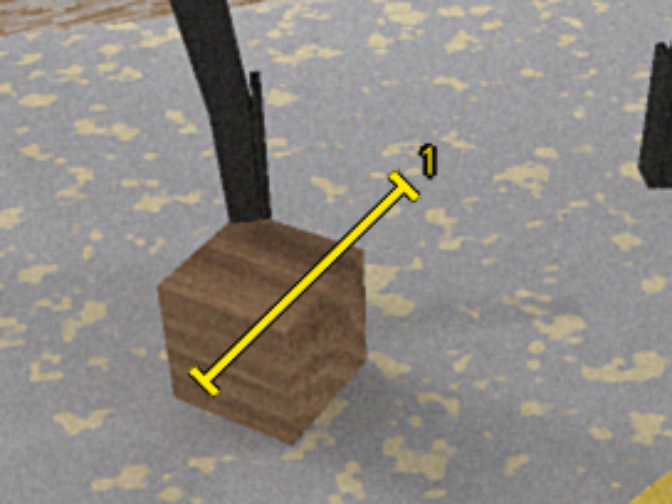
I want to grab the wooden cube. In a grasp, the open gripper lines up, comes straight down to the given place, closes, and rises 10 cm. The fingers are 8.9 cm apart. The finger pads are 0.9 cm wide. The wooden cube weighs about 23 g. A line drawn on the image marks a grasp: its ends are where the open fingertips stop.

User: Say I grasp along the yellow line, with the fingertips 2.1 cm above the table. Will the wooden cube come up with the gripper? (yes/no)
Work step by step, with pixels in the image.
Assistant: Open fingertips: (204, 381) and (404, 186)
Way in: clear.
The fingers overlap it by 1.3 cm from their tips.
Width at the pads: 3.3 cm
Once gripped, the pads press on it head-on.
Weight: about 23 g
Center of mass: (267, 325), 0.2 cm horizontally from the middle of where it's gripped
The pads can hold that.
Answer: yes
